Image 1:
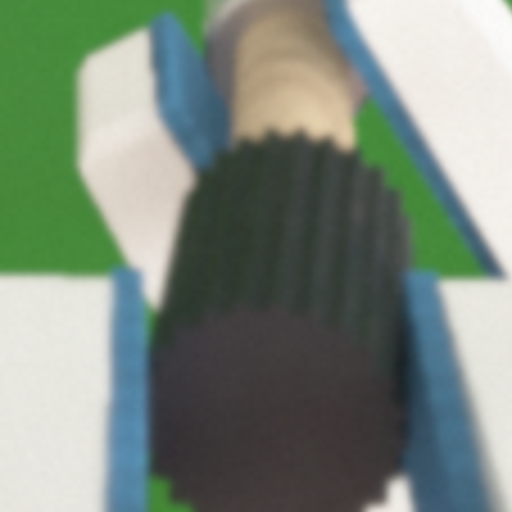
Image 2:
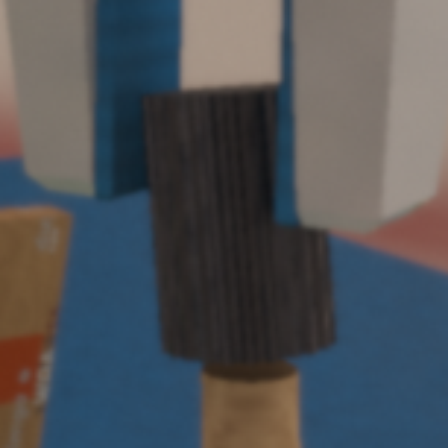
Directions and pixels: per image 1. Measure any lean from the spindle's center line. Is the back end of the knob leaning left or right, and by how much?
Left, 4°

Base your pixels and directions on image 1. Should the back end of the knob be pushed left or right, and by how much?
Right, 4°
